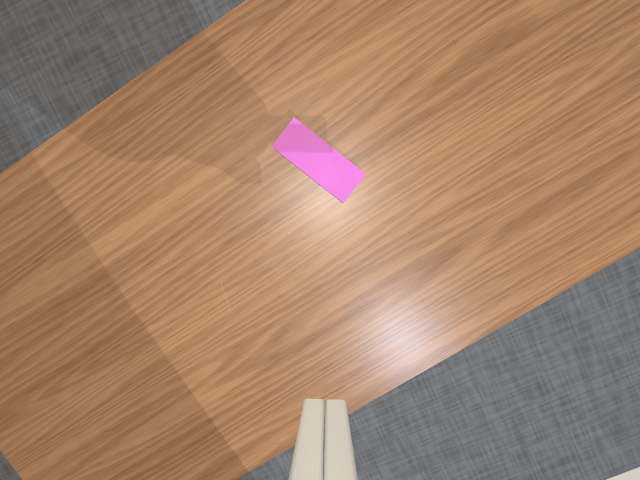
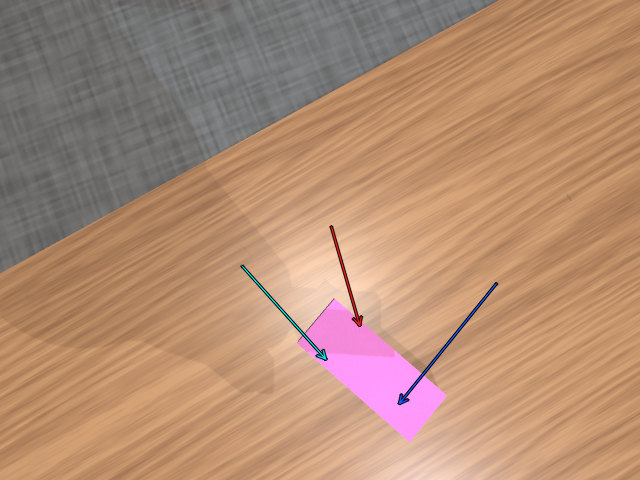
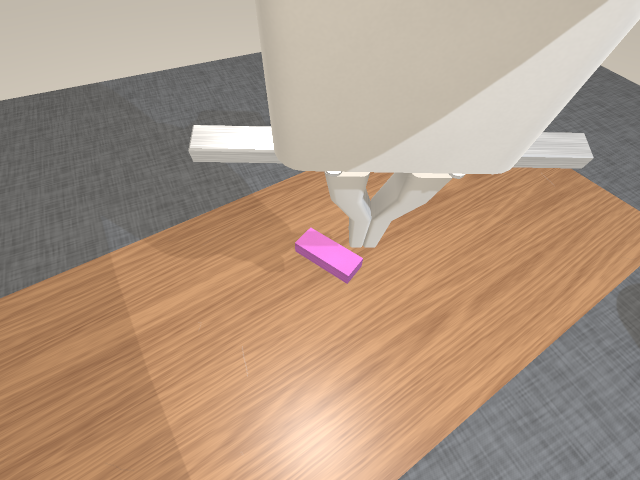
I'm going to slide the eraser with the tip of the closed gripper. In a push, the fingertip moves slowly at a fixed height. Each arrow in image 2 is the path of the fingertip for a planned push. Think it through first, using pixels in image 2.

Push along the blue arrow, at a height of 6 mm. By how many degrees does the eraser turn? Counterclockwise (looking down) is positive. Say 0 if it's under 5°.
Center of mass: (369, 366)
Path: (496, 283) to (399, 403)
Looking along the push, its line passes 18 mm left of the center of mass.
Pushing on the left turns it clockwise.
Answer: -36
